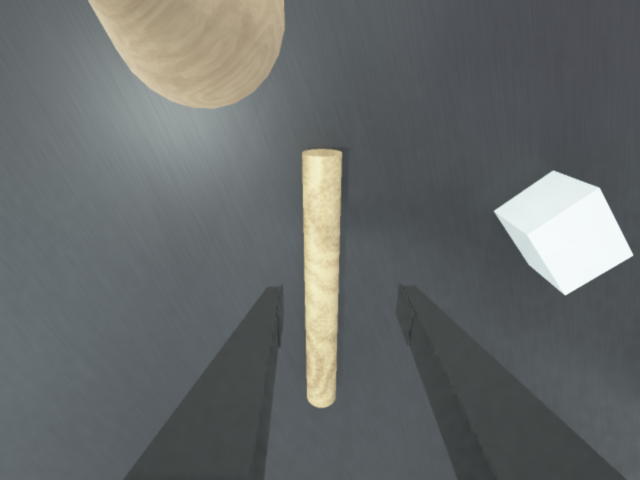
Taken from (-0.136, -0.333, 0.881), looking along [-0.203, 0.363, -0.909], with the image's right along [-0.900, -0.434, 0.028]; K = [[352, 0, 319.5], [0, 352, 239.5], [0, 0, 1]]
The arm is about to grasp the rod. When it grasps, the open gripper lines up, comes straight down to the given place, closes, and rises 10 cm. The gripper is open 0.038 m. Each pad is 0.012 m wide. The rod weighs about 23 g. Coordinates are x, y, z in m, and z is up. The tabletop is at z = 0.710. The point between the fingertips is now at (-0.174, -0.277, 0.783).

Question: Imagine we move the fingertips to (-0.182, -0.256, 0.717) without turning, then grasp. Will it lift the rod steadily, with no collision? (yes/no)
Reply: yes

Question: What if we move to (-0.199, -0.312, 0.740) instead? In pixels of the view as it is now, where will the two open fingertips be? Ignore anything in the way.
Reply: (377, 199) and (466, 198)

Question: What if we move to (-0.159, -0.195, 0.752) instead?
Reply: (192, 382) and (270, 380)

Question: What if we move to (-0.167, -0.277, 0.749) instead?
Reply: (273, 249) and (365, 248)

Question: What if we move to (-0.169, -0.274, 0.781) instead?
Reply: (267, 298) and (379, 297)

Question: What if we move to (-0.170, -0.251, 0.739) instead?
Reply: (259, 286) and (340, 285)

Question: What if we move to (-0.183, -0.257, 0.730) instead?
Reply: (291, 276) and (367, 275)

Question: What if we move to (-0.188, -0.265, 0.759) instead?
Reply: (306, 302) and (397, 300)

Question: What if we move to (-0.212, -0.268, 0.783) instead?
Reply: (368, 355) and (472, 353)
